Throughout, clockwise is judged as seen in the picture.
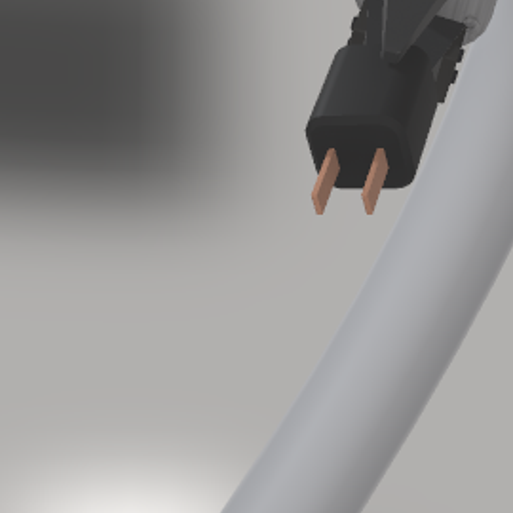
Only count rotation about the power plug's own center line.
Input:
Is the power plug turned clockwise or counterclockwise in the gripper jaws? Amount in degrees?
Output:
23° counterclockwise
